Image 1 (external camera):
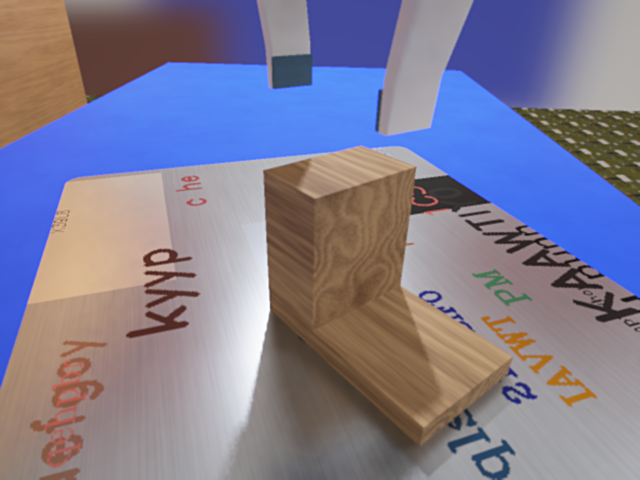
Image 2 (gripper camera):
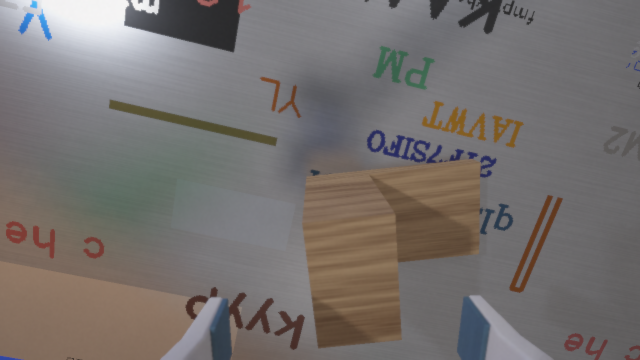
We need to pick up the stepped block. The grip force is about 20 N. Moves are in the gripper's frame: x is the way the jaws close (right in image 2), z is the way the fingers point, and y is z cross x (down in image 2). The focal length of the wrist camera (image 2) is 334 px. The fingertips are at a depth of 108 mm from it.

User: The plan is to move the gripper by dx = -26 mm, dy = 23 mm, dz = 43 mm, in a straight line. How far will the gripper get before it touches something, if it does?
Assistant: About 34 mm
